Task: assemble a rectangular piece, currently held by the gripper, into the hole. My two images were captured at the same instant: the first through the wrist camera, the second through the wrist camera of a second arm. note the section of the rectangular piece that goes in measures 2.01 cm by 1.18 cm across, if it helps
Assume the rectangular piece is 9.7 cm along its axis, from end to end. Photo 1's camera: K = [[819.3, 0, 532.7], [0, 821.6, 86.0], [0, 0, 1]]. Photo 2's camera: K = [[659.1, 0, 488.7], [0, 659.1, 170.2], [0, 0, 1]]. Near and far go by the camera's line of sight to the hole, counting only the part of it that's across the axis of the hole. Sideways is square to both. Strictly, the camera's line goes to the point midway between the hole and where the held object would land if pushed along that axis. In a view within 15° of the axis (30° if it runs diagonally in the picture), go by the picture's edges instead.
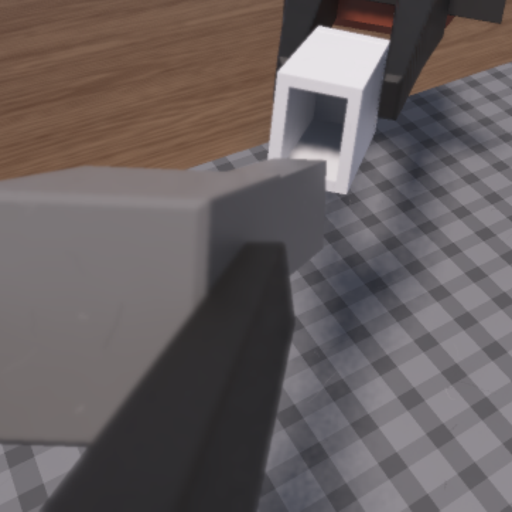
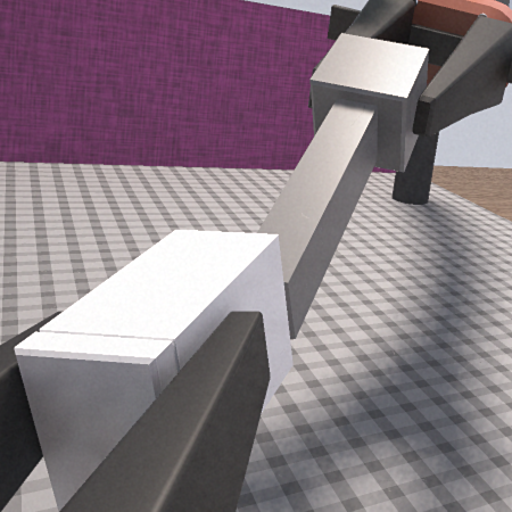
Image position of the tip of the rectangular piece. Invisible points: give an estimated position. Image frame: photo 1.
(299, 202)

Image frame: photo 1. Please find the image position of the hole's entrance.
(313, 135)

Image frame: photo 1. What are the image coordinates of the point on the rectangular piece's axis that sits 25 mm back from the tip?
(267, 220)

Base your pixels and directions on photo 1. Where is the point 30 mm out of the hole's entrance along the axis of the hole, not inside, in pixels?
(275, 194)

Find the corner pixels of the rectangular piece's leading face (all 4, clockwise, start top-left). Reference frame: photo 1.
(279, 160), (324, 162), (320, 244), (275, 242)

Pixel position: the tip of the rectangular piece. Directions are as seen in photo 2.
(264, 309)

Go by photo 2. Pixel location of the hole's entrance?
(236, 299)

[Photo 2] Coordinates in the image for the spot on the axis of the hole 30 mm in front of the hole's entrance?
(296, 234)

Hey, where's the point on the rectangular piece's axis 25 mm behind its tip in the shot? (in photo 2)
(306, 229)

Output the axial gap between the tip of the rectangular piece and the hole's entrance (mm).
13.7

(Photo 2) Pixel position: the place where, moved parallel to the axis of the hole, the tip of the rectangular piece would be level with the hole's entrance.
(234, 345)

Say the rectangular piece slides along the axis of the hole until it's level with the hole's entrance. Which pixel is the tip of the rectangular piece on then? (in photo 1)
(315, 175)

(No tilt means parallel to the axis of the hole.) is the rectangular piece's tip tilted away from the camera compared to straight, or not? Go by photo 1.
yes

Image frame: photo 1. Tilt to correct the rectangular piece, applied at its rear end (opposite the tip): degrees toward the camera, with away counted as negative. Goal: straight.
-19°

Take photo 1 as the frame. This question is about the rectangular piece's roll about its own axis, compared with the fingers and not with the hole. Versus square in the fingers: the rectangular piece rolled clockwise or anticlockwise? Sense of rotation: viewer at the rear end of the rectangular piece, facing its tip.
clockwise

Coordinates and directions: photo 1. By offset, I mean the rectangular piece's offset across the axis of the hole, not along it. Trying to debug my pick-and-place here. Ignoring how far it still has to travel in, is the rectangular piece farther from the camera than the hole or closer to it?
Farther

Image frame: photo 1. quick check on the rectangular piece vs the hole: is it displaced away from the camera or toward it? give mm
away from the camera, 9.4 mm

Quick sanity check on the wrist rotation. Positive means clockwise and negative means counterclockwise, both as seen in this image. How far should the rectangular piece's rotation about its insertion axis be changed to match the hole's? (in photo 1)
9°

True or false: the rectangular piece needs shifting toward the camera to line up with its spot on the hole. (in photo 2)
True

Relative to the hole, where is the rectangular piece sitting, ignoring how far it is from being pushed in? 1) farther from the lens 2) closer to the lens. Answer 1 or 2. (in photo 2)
1
